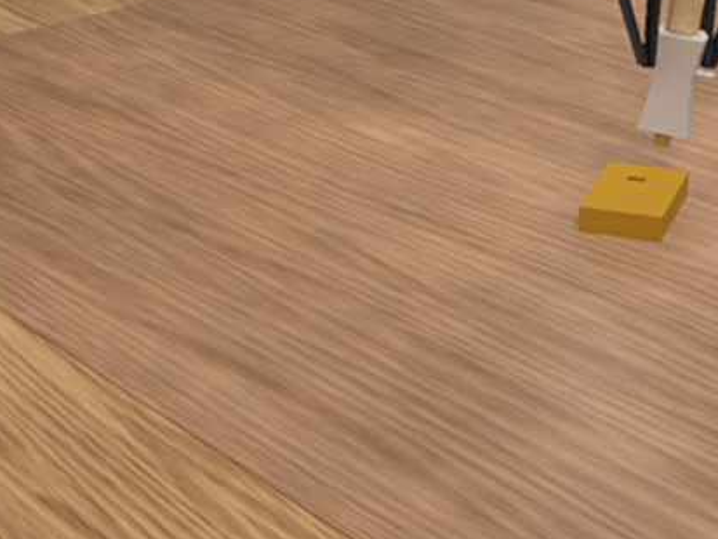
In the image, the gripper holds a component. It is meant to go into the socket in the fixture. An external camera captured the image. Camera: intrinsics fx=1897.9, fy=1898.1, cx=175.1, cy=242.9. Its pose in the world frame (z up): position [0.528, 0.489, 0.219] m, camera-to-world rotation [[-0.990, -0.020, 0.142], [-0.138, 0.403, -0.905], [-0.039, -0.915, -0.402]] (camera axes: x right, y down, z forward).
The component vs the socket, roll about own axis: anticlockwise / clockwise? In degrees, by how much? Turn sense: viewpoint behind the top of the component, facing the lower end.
Hard to tell from this view: somewhere between 15° clockwise and 30° anticlockwise. A closer look or another angle would help.
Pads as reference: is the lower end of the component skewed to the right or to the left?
left
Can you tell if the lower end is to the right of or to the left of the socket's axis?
right
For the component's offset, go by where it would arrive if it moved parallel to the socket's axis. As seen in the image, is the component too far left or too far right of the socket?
Too far right
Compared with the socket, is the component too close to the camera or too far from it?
Too far
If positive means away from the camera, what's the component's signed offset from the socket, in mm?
+10.0 mm
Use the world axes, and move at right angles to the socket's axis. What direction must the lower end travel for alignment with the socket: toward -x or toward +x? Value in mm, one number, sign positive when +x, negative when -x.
7.7
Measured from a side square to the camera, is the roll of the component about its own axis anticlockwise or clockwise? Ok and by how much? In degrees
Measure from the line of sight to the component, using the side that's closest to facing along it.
Unclear from this view: somewhere between 31° clockwise and 14° anticlockwise. A closer look or another angle would help.
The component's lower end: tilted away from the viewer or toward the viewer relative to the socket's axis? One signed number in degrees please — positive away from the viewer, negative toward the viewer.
3
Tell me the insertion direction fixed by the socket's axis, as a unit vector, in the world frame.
[0.00, 0.00, -1.00]
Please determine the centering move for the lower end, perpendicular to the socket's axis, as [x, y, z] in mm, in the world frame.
[7.7, 9.2, 0.0]
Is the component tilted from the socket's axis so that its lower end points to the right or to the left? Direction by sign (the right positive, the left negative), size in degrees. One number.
-6
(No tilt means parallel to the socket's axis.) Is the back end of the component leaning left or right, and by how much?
Right, 6°
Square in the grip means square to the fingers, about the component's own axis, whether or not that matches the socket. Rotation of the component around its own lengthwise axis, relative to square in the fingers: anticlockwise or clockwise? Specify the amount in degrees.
Hard to tell from this view: somewhere between 36° clockwise and 9° anticlockwise. A closer look or another angle would help.
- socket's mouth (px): (636, 178)
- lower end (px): (661, 145)
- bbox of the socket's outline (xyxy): [626, 176, 645, 181]
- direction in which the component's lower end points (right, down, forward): [-0.04, 0.89, 0.46]
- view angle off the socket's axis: 68°
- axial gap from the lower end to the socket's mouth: 7.0 mm
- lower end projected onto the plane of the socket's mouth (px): (660, 167)
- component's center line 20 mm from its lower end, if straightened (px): (665, 81)
